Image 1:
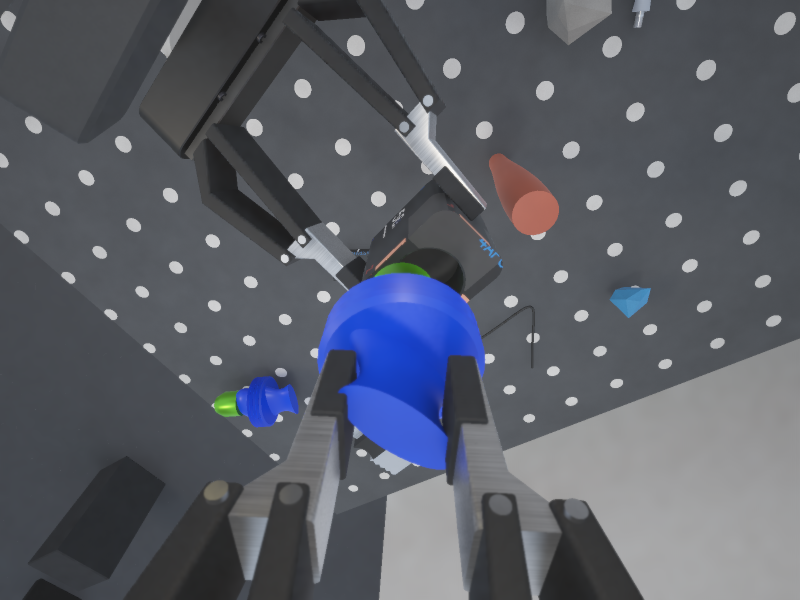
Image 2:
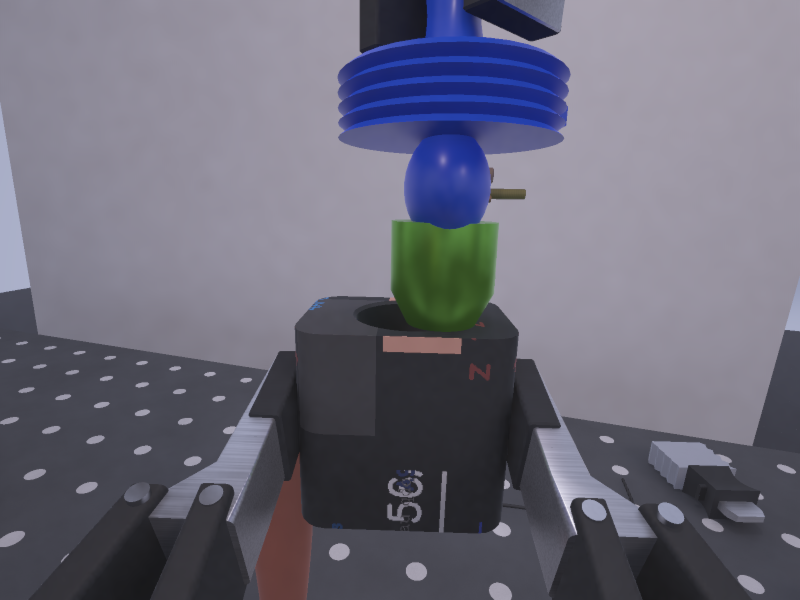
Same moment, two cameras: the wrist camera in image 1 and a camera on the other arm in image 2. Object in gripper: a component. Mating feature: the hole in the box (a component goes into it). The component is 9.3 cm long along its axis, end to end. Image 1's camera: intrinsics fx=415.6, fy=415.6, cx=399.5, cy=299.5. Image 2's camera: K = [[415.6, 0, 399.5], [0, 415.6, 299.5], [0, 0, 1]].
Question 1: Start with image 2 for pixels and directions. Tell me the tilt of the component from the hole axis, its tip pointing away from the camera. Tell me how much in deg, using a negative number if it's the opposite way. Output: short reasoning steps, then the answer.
Tip at [440, 321]
50 mm back along its center line: [448, 140]
If it were straight, that would be at [449, 140]
The difference has a component of 0.4 px away from the camera
At about 0.54 px/mm, that's 0.4 / 0.54 = 0.7 mm
Its tail end leans asin(0.7 / 50) = 1° that way, so its tip points towards the camera
Final answer: -1
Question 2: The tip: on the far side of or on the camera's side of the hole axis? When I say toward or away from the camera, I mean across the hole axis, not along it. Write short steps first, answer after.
Image 2: tip at [440, 321], hole at [410, 313]
Image 1: tip at [402, 282], hole at [428, 282]
Let g be the gap along the axis, d the offset away from image 2's camera, and s the offset to the right in image 2
s ≈ 9.2 mm
In image 2 it looks -2.0 mm out along the axis: 0.96 g + 0.27 d - 0.01 s = -2.0
In image 1 it looks -12.4 mm across the axis (right is positive): 0.61 d - 0.79 s = -12.4
Solving: g = 0.4 mm, d = -8.4 mm
Final answer: Camera's side
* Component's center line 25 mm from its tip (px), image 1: [402, 309]
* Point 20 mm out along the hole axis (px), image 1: [429, 302]
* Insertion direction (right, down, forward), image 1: [0.03, -0.49, 0.87]
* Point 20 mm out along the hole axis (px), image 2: [412, 250]
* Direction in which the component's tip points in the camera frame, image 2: [-0.02, 0.98, 0.22]
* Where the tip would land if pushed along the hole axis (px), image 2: [440, 322]
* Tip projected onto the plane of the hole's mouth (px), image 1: [402, 282]
